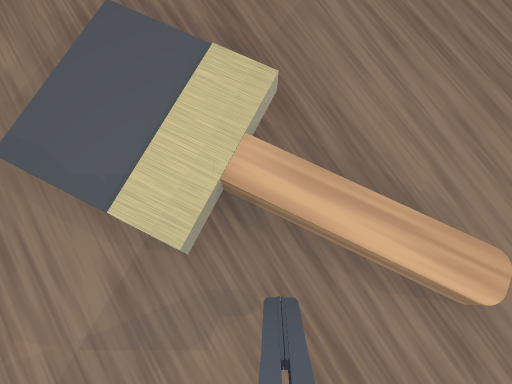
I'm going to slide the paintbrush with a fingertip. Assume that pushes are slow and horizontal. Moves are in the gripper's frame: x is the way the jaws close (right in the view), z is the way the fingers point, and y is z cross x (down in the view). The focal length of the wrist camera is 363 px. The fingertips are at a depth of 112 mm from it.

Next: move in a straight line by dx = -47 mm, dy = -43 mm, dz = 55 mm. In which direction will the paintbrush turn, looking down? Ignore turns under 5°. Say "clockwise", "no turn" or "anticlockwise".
clockwise

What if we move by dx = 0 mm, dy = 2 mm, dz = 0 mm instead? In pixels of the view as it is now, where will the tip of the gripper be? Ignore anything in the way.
(279, 306)
